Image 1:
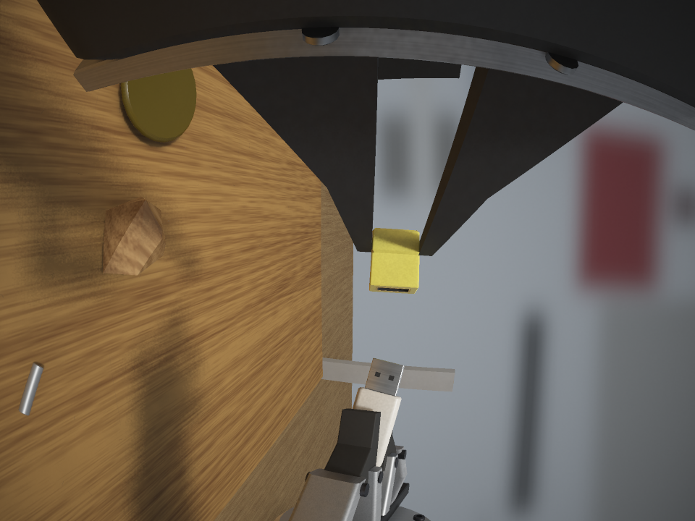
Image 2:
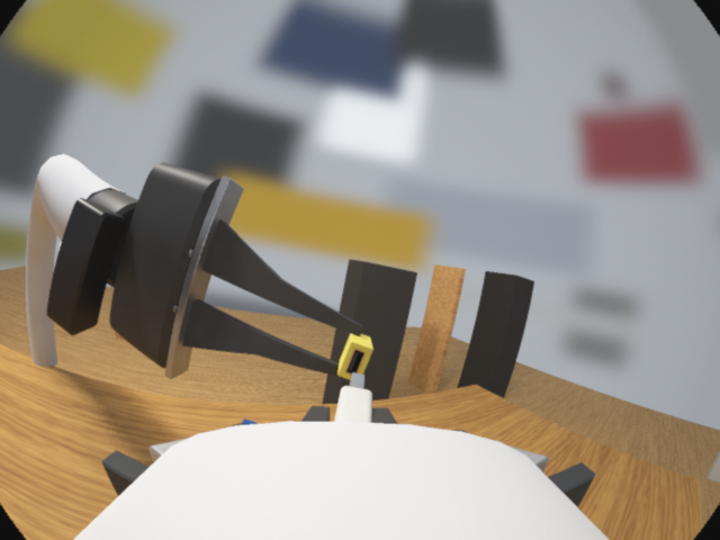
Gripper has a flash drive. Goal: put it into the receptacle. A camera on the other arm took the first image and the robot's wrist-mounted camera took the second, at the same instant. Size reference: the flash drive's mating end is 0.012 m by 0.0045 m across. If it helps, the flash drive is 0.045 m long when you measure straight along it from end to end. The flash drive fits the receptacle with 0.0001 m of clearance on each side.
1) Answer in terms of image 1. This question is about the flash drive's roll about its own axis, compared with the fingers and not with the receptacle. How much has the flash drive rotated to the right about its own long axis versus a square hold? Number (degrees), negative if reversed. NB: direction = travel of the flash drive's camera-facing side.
9
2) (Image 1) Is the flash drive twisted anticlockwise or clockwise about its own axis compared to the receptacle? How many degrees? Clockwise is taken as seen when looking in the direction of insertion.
Anticlockwise, 9 degrees
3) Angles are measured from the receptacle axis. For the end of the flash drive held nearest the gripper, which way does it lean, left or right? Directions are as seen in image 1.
left
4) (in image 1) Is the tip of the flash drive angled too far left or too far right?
Too far right
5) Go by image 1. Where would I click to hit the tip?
(389, 361)
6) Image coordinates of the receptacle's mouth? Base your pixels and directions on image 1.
(393, 289)
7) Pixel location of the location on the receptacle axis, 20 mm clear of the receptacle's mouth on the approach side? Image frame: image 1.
(390, 340)
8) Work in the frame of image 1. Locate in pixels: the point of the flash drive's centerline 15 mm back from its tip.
(378, 399)
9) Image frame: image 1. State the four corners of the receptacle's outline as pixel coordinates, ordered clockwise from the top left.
(377, 287), (409, 289), (407, 291), (377, 290)
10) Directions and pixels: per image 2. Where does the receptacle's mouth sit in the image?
(355, 362)
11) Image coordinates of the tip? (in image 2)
(355, 386)
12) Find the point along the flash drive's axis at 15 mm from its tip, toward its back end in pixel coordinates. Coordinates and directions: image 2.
(352, 411)
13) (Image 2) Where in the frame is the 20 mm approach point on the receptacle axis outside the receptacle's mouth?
(355, 378)
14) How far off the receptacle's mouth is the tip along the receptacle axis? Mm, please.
28.3 mm
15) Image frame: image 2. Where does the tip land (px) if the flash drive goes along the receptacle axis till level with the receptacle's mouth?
(355, 362)
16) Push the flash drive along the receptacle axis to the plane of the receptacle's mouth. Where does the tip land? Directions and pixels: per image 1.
(393, 289)
